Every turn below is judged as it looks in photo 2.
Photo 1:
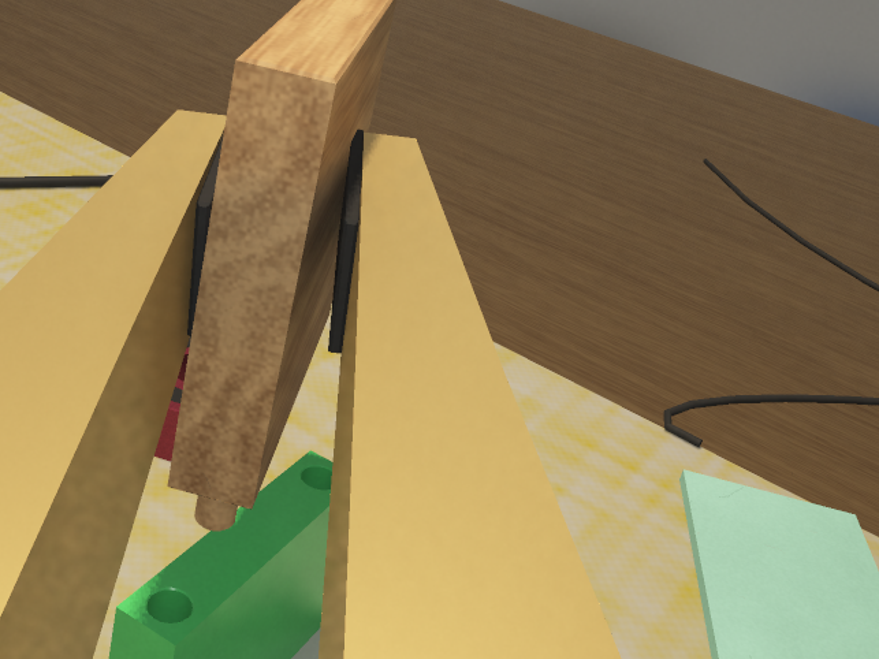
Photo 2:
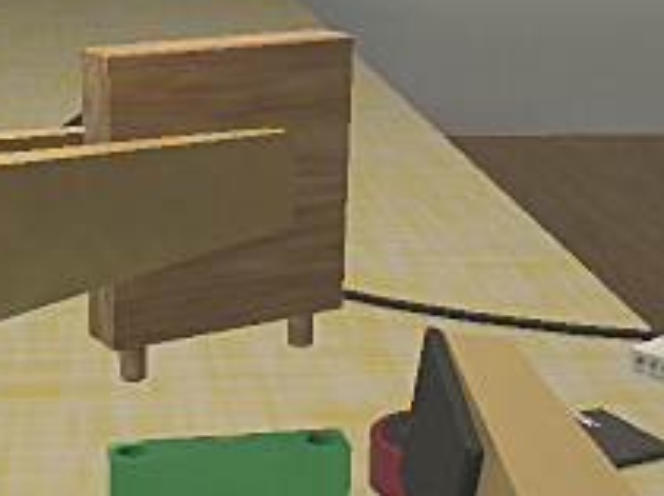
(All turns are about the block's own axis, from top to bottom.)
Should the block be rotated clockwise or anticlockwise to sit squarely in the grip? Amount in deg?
8° anticlockwise
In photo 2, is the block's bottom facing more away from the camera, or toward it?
Away
